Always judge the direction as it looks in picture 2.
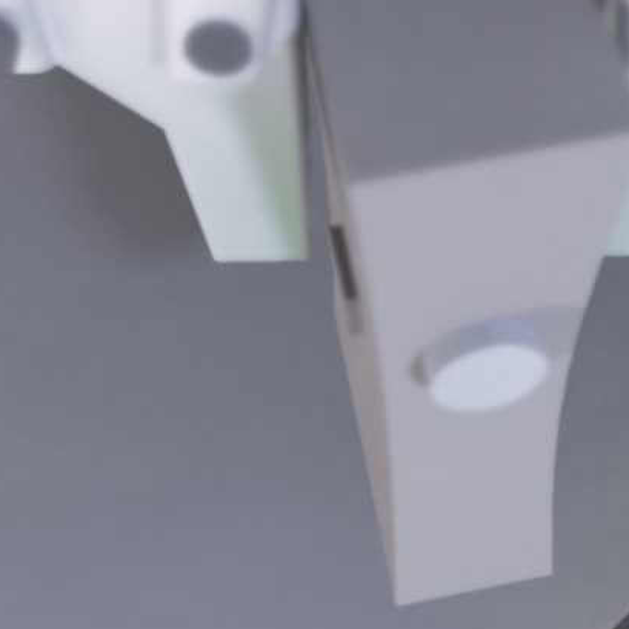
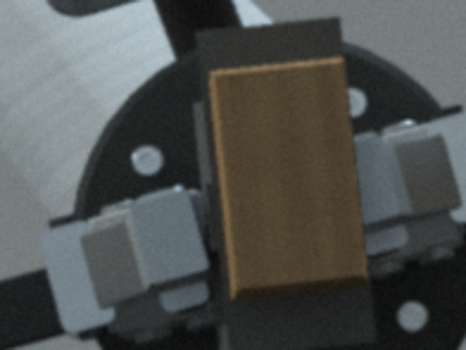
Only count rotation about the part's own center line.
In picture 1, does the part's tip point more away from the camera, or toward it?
Away
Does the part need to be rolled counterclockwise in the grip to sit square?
Yes
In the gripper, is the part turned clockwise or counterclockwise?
Clockwise
